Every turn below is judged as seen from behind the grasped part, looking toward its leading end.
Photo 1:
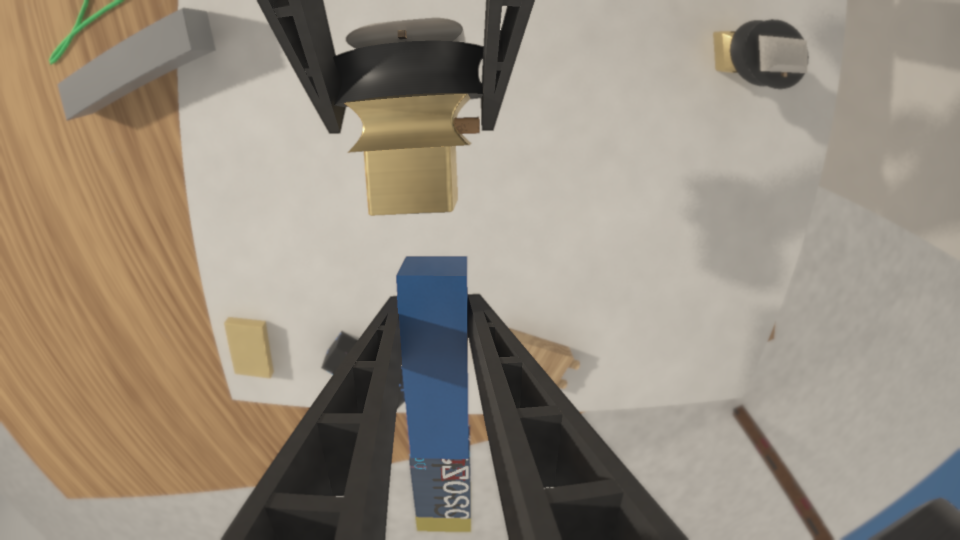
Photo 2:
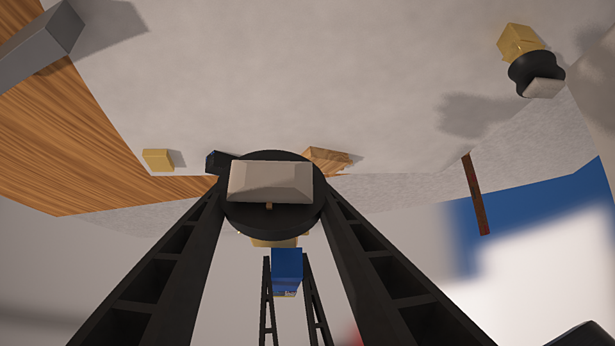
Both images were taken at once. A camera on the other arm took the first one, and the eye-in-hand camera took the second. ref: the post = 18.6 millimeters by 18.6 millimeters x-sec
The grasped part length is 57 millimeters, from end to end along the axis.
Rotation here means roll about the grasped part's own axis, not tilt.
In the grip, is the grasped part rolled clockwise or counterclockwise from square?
Clockwise
